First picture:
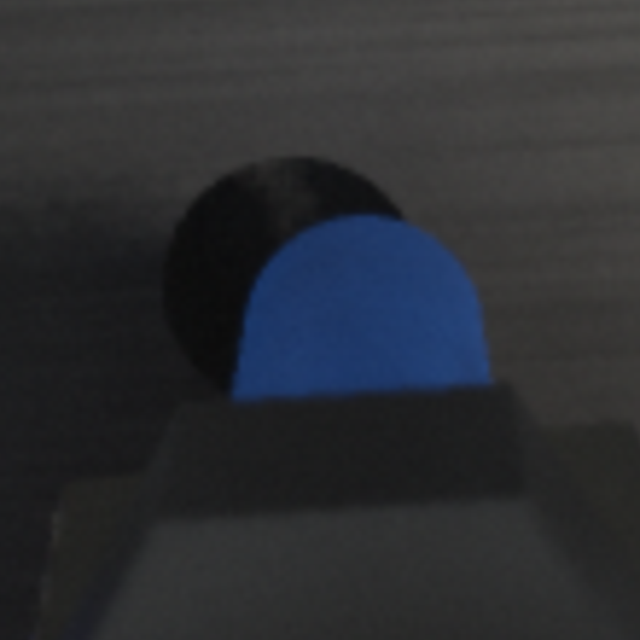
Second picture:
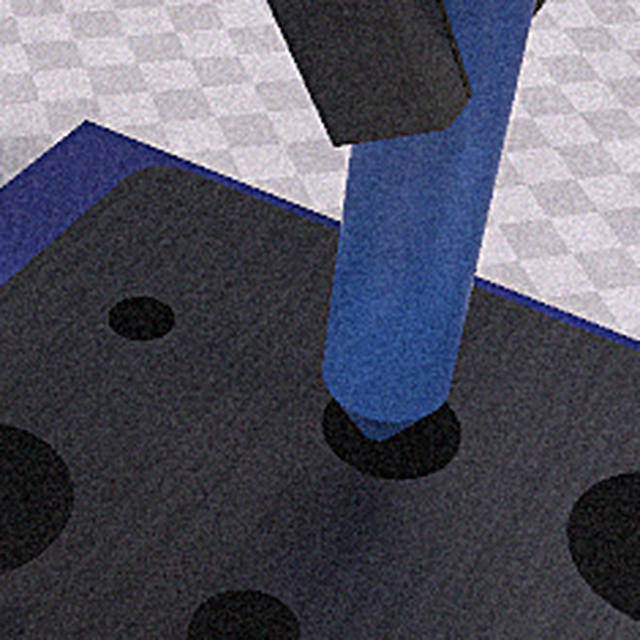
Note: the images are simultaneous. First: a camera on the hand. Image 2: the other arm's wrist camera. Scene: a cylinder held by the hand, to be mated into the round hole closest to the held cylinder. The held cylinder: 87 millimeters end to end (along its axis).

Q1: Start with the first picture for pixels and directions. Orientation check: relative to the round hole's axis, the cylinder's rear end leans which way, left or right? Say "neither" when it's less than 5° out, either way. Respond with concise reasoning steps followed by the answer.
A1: Tip at (364, 295)
50 mm back along its center line: (362, 527)
If it were straight, that would be at (374, 526)
The difference has a component of 12.5 px left
At about 18.53 px/mm, that's 12.5 / 18.53 = 0.7 mm
Its rear end leans asin(0.7 / 50) = 1° that way, so its tip points right
Answer: neither
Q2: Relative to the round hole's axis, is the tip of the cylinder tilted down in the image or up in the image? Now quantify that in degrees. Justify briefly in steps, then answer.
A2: Tip at (364, 295)
50 mm back along its center line: (362, 527)
If it were straight, that would be at (374, 526)
The difference has a component of 0.8 px down in the image
At about 17.76 px/mm, that's 0.8 / 17.76 = 0.0 mm
Its rear end leans asin(0.0 / 50) = 0° that way
Answer: 0°
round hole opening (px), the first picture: (293, 283)
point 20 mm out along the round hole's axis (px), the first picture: (289, 358)
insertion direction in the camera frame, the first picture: [-0.09, -0.15, 0.99]
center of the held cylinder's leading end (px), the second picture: (377, 430)
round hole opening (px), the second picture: (392, 427)
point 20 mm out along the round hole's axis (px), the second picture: (412, 314)
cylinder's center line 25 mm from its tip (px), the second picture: (403, 278)
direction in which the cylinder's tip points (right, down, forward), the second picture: [-0.11, 0.68, 0.72]
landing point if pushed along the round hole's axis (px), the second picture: (373, 450)
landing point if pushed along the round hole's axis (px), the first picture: (363, 282)
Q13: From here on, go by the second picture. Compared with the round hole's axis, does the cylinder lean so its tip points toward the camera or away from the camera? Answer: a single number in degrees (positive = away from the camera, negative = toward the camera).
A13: -1
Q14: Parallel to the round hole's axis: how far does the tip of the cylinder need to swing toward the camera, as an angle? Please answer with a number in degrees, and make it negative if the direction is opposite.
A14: -1
